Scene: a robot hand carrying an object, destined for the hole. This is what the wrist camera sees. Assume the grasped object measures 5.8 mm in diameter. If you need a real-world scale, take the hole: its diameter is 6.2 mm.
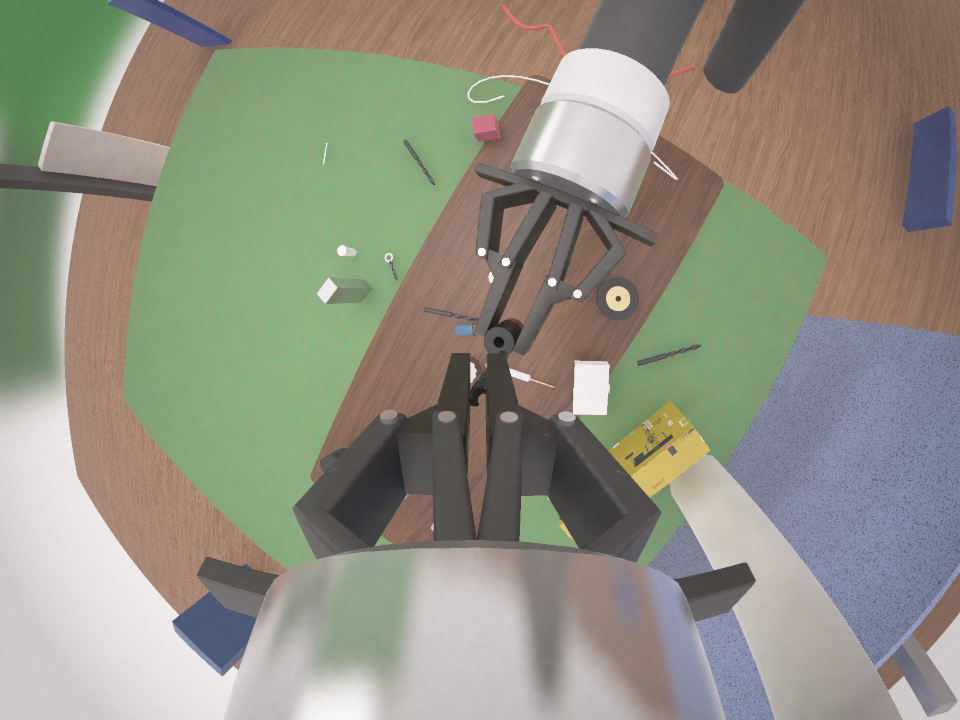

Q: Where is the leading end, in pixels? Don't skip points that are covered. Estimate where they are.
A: [503, 355]

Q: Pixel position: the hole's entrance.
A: [498, 342]

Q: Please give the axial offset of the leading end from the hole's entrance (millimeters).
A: 11 mm

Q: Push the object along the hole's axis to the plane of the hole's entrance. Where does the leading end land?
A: [508, 350]

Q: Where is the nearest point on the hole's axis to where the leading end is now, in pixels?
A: [492, 347]

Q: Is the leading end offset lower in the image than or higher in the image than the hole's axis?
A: Lower

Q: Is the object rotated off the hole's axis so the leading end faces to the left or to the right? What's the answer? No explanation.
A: Left

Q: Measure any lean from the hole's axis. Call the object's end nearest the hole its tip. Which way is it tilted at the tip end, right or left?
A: left

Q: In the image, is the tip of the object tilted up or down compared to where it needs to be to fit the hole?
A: down

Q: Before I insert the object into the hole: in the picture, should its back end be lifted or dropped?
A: Dropped
